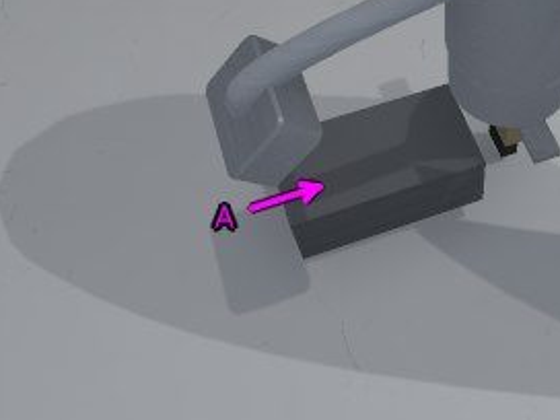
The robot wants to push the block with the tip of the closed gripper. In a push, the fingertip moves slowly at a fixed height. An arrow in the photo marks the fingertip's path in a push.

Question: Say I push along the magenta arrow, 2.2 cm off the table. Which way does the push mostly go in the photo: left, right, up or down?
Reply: right

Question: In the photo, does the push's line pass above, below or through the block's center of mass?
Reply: Through it

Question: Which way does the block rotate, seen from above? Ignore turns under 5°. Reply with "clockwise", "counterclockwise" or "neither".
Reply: neither
